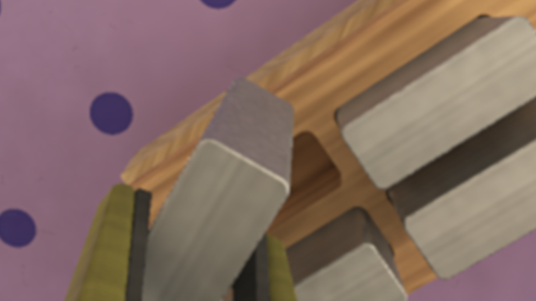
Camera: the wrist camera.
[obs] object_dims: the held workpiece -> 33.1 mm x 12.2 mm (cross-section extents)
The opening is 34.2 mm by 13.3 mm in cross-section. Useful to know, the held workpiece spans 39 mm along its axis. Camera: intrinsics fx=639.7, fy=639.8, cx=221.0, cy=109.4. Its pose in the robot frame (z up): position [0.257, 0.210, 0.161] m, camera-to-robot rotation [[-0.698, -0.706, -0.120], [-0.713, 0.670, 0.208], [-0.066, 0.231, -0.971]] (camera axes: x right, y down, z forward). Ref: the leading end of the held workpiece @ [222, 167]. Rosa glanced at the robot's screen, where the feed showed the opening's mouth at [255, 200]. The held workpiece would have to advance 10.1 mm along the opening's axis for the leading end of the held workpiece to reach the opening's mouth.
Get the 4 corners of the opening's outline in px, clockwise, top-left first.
[168, 218], [309, 126], [347, 182], [205, 271]
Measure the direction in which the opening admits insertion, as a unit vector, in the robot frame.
[-0.12, 0.02, -0.99]
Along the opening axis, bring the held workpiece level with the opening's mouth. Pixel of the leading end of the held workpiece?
[229, 155]
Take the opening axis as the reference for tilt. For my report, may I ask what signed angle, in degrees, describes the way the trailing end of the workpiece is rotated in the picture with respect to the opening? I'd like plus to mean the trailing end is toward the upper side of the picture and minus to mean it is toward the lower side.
-6°
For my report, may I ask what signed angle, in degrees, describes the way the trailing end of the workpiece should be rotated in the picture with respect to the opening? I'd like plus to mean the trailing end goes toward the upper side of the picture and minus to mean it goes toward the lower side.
+6°
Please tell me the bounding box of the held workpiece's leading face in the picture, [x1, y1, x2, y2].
[152, 73, 297, 253]
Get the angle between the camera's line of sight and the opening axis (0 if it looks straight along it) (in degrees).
16 deg
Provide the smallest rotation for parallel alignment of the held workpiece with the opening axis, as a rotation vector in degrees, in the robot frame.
[4, 5, 0]
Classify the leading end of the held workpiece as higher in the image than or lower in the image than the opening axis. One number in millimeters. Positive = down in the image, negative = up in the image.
-8.9
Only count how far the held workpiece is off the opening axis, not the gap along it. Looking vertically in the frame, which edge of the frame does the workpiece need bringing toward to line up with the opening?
The bottom edge
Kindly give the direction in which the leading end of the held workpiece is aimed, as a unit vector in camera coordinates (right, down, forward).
[0.13, -0.24, 0.96]
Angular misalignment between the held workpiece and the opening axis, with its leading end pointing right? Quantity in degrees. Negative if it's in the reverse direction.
-1
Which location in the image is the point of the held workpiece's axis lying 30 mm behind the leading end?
[195, 237]
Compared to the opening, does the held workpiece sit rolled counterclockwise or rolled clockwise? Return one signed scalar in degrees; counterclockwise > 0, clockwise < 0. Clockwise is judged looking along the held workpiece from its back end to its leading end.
25
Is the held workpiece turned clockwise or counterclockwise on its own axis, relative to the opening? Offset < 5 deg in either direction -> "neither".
Counterclockwise
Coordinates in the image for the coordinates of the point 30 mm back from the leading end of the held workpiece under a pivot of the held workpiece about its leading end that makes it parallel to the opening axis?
[192, 215]
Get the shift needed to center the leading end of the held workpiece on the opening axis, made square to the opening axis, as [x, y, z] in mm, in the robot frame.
[-10.0, 2.4, 1.3]
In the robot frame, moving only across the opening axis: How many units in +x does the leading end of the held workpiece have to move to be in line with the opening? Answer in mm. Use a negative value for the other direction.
-10.0
